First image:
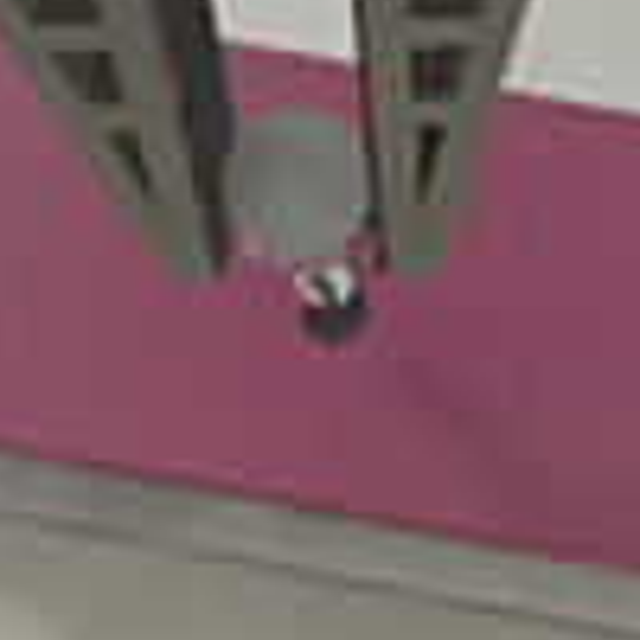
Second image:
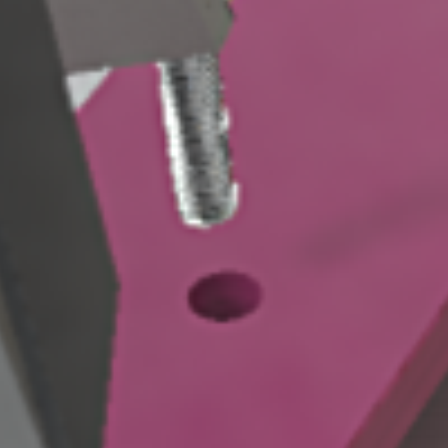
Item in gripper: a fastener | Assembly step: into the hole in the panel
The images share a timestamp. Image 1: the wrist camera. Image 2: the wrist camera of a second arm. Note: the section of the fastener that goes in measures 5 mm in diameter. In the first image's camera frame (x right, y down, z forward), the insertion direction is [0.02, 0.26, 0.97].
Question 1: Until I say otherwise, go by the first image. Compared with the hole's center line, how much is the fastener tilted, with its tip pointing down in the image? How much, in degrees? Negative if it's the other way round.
0.3

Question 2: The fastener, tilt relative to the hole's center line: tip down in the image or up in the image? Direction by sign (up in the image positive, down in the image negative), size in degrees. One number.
-0.3
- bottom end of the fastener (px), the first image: [326, 279]

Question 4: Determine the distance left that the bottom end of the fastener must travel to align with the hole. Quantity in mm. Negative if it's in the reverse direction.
0
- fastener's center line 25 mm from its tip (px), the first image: [302, 199]
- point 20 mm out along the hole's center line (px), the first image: [317, 256]
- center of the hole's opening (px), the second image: [224, 296]
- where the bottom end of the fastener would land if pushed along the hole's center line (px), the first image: [333, 305]
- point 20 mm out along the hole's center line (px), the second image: [202, 116]
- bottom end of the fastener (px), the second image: [208, 209]
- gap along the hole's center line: 10 mm
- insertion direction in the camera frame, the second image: [0.00, 0.71, 0.71]
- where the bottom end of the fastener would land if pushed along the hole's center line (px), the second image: [218, 295]
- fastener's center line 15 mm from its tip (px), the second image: [189, 69]
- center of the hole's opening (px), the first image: [333, 311]

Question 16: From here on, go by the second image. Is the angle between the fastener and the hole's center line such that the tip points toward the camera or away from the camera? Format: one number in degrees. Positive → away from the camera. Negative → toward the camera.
-0.2
